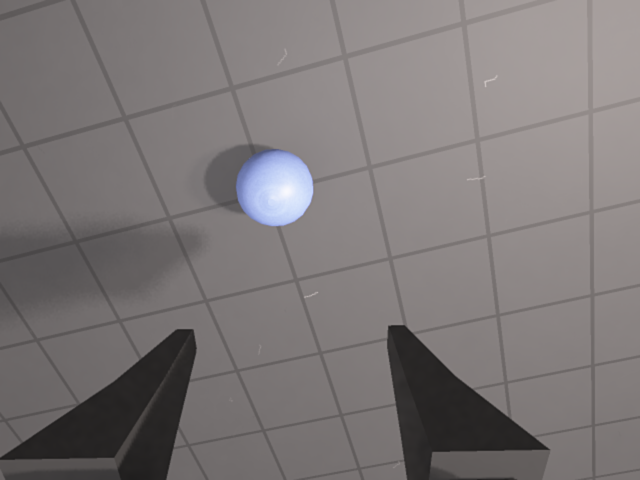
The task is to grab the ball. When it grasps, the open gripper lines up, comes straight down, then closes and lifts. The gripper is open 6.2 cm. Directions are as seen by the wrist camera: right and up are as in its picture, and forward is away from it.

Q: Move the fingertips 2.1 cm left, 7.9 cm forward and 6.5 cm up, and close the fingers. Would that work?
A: Yes.
